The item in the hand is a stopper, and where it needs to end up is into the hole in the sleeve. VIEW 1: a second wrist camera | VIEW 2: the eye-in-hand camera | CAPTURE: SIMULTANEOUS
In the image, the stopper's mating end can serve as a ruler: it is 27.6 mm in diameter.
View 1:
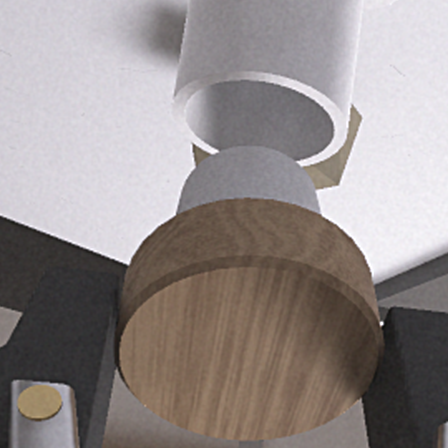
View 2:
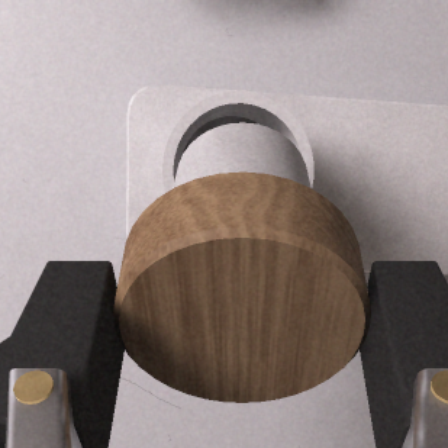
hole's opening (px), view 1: [259, 126]
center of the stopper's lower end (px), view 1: [248, 209]
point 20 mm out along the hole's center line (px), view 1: [244, 227]
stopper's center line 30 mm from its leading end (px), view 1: [248, 326]
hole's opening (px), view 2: [238, 172]
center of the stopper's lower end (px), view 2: [242, 183]
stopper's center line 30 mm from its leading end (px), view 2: [242, 294]
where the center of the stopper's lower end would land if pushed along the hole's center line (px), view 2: [238, 180]
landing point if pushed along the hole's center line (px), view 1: [261, 121]

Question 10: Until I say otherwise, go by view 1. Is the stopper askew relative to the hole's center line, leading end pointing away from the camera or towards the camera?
away

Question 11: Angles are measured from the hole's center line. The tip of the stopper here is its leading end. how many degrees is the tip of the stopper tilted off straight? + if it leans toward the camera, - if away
-33°

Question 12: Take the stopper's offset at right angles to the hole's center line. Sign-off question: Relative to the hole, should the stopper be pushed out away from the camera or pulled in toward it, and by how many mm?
Out away from the camera, 2 mm

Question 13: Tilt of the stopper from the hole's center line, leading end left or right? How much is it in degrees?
left, 5°

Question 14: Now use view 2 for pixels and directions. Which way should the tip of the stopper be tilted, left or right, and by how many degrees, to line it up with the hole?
Left, 3 degrees

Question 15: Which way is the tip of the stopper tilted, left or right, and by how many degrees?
Right, 3 degrees
